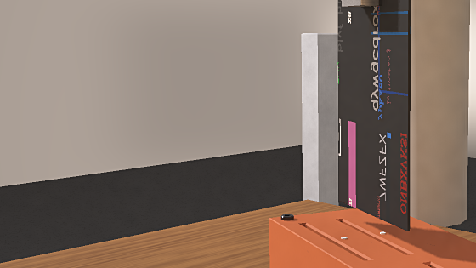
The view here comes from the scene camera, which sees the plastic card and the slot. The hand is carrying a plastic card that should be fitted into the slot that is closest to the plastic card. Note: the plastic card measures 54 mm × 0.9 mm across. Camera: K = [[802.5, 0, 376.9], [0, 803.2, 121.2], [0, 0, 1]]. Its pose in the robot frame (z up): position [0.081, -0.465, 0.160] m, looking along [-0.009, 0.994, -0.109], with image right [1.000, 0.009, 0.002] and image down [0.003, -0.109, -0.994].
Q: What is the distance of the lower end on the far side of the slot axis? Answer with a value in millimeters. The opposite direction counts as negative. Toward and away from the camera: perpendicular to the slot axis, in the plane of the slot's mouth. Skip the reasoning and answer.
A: 0.4

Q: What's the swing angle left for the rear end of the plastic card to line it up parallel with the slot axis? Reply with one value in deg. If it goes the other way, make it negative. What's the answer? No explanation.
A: 0

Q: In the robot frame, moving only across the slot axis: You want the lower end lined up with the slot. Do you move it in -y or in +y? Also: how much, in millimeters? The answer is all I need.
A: -y, 0.4 mm

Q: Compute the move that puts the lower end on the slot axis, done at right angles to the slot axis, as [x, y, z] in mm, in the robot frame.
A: [0.1, -0.4, 0.0]

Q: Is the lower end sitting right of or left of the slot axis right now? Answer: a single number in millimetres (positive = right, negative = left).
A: -0.1

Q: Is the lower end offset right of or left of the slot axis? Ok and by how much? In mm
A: Left, 0.1 mm

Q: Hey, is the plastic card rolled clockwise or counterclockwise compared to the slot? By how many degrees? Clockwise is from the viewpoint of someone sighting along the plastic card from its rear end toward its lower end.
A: 0 degrees

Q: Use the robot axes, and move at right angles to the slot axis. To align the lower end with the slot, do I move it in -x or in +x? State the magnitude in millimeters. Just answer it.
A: +x, 0.1 mm

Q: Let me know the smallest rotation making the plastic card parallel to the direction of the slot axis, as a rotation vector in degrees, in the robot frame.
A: [0, 0, 0]
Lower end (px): (371, 214)
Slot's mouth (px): (371, 235)
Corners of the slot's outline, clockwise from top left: (338, 219), (342, 219), (411, 253), (406, 253)
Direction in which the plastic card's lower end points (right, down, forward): [0.00, 0.99, 0.11]
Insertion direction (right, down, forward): [0.00, 0.99, 0.11]
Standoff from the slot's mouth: 7.2 mm
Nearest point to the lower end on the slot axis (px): (371, 215)
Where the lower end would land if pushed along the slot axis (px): (371, 234)
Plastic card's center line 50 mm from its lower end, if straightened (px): (371, 73)
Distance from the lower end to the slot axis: 0.4 mm
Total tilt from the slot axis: 0 degrees
